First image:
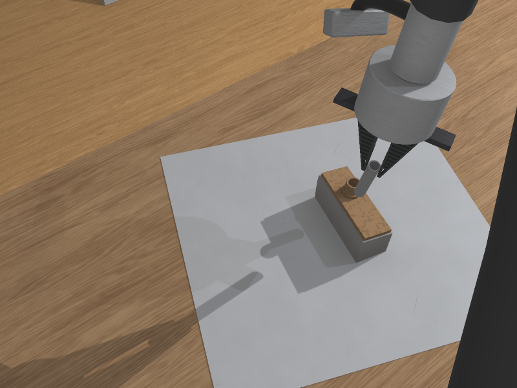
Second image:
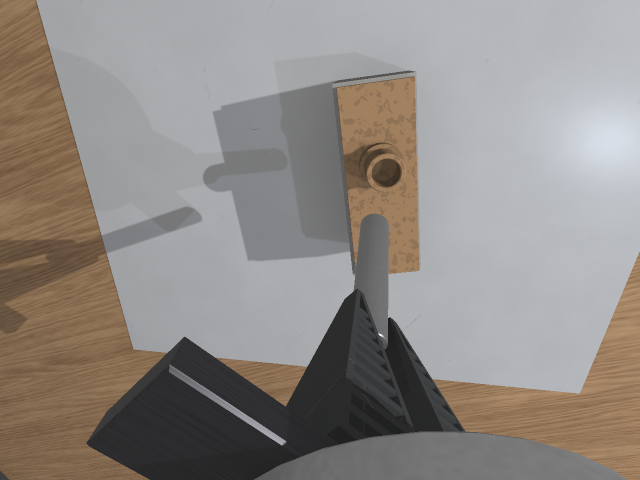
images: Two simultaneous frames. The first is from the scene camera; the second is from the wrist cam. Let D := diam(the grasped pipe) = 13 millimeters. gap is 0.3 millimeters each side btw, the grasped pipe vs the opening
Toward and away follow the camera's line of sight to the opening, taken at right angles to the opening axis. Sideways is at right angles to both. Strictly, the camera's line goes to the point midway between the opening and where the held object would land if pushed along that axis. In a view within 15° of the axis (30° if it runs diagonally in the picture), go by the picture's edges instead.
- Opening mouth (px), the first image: (354, 182)
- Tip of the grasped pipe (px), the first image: (359, 192)
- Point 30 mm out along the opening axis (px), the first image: (360, 165)
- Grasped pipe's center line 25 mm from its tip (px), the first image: (365, 182)
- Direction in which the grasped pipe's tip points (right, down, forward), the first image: [-0.06, 0.41, 0.91]
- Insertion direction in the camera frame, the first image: [-0.12, 0.64, 0.76]
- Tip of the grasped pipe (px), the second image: (374, 225)
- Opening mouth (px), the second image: (386, 173)
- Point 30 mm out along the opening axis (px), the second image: (397, 193)
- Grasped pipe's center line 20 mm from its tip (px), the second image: (373, 253)
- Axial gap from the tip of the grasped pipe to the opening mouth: 10 mm
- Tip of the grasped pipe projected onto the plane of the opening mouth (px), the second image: (372, 217)
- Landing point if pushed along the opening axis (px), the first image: (357, 197)
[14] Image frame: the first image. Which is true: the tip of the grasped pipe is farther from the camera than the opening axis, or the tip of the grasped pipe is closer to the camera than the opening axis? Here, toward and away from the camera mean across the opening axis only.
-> Closer
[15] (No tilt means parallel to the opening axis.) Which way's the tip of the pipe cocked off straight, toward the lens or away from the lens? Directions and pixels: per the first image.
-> Away
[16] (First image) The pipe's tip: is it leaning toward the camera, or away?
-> away
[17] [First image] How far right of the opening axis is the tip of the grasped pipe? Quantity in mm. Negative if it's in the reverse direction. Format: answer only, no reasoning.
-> +10
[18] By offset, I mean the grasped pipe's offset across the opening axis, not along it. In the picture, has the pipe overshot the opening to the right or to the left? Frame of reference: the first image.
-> It has overshot to the right.
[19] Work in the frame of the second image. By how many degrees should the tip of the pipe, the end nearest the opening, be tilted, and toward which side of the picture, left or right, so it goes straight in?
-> 13° to the left
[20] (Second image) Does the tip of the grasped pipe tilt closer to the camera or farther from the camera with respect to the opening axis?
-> Closer
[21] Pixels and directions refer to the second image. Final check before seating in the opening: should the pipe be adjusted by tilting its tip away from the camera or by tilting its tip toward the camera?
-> It should be adjusted by tilting its tip 10° away from the camera.
